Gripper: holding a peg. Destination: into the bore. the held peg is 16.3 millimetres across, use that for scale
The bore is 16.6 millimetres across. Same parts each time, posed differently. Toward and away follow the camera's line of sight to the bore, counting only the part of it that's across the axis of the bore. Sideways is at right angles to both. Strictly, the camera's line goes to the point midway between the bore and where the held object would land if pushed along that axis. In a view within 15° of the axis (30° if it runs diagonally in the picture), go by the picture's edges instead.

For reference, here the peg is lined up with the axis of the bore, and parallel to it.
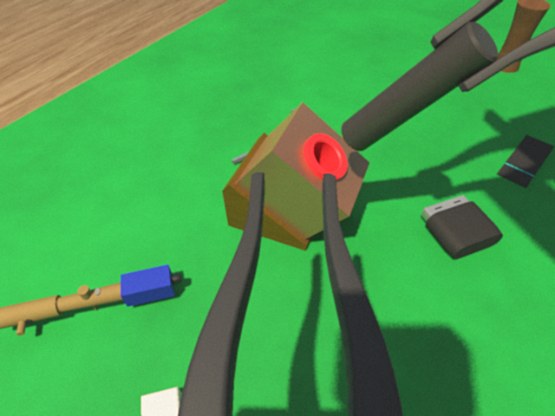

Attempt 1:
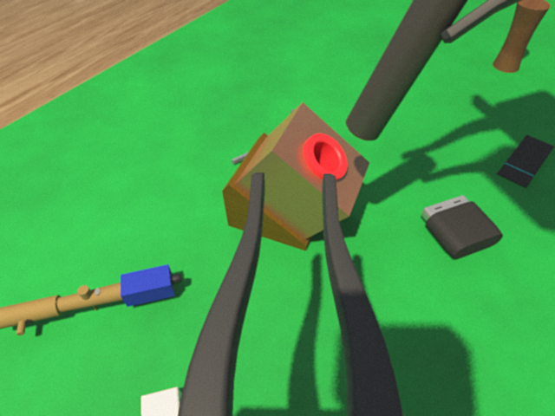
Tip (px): (361, 130)
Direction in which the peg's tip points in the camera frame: [-0.34, 0.65, 0.69]
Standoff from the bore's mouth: 28 mm
